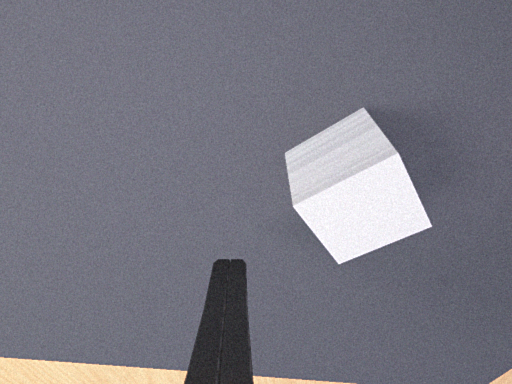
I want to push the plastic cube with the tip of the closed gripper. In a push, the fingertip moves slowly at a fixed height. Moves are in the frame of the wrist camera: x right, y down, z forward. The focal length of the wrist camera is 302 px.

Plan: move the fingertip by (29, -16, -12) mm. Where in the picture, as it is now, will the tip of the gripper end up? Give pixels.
(323, 219)

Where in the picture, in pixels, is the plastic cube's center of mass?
(351, 186)

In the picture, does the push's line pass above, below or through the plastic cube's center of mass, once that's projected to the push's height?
Through it

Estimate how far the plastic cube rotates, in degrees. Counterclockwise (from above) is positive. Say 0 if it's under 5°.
0
